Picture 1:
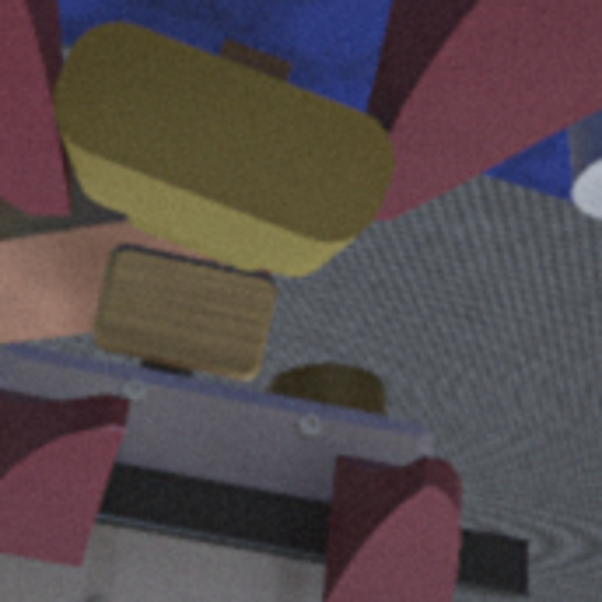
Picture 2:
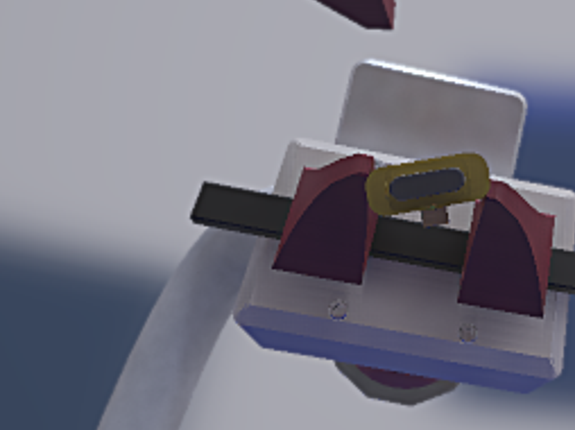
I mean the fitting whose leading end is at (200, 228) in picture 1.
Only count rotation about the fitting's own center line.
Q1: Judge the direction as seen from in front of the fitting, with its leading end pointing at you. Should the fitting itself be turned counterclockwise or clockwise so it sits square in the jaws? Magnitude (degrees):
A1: clockwise, 21°
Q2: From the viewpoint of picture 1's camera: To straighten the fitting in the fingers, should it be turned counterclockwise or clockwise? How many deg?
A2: counterclockwise, 21°
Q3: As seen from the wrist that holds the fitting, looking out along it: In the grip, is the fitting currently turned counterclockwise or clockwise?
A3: clockwise
